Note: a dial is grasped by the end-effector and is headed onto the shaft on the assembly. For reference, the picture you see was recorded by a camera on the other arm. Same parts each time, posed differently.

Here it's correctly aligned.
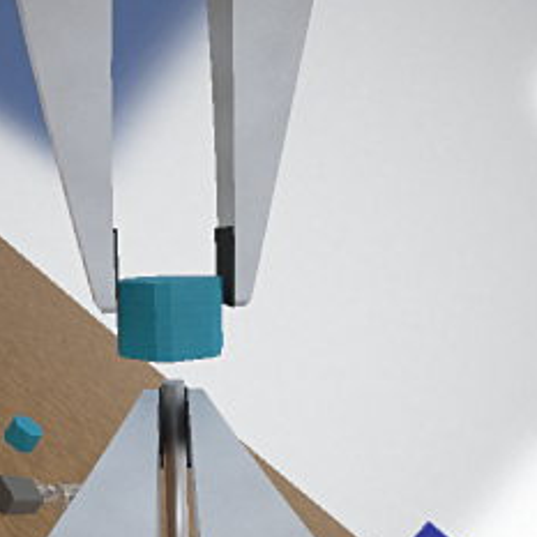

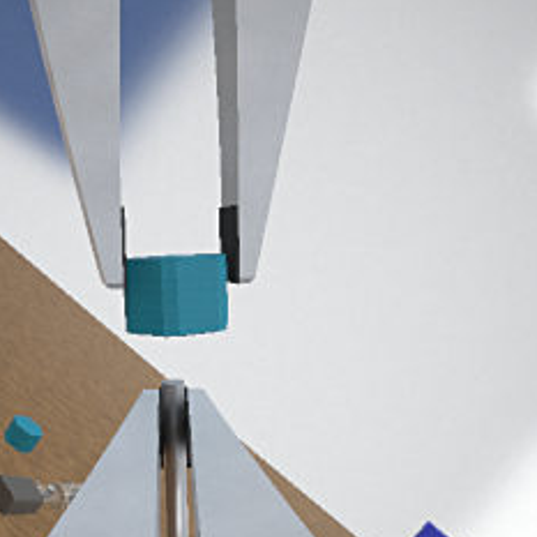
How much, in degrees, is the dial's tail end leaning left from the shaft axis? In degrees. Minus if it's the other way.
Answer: 1
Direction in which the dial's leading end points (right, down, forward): [0.04, 0.97, 0.23]

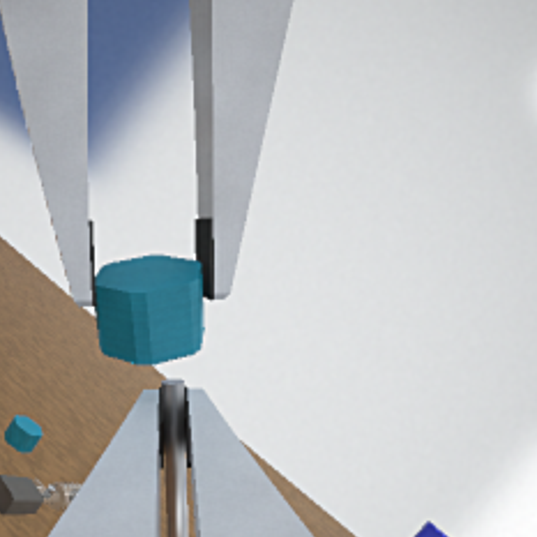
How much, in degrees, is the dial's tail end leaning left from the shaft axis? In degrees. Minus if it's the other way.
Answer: 2
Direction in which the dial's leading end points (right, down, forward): [0.05, 0.88, 0.48]

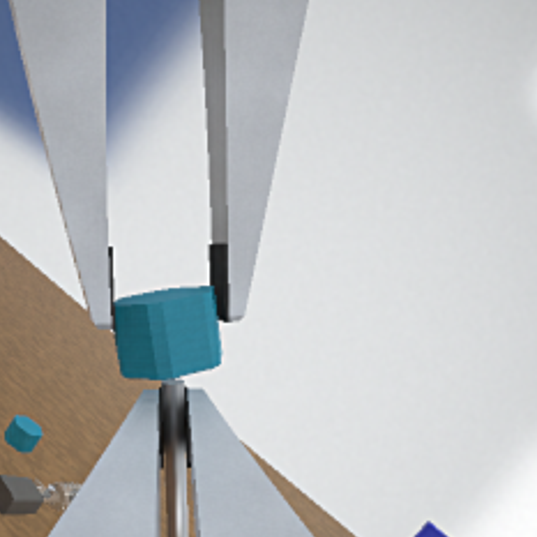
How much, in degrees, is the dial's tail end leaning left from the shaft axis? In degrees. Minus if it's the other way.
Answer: 7
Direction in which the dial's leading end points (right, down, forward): [0.14, 0.96, 0.24]

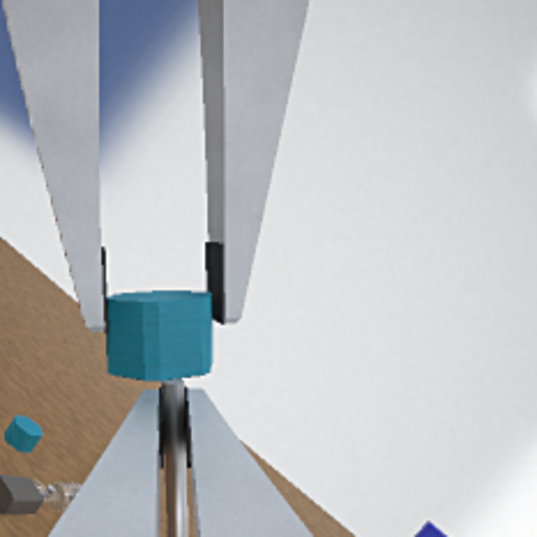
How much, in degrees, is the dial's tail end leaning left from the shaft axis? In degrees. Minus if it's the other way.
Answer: 0
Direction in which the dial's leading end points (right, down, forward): [0.02, 0.97, 0.22]

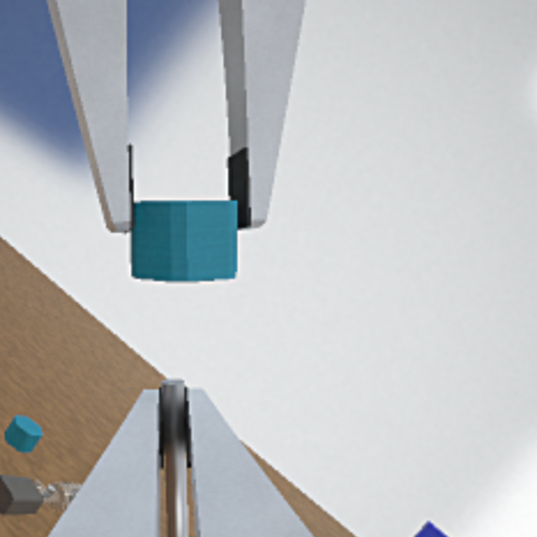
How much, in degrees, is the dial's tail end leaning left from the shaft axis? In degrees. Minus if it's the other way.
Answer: -1
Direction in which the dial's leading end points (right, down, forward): [0.01, 0.95, 0.30]

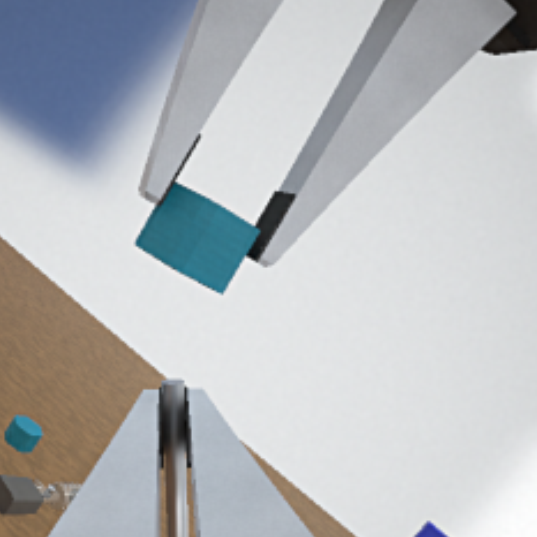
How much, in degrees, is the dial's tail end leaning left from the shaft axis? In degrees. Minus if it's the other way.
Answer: -31
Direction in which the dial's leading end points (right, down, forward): [-0.49, 0.84, 0.21]

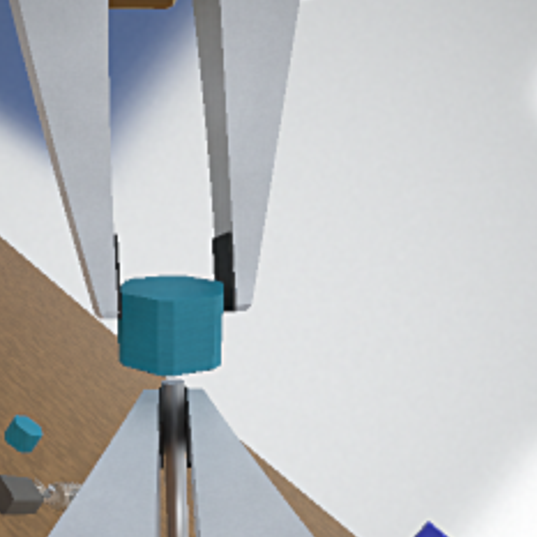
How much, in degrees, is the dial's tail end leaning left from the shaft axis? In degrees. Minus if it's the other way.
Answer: -2
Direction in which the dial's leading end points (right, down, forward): [-0.02, 0.93, 0.37]
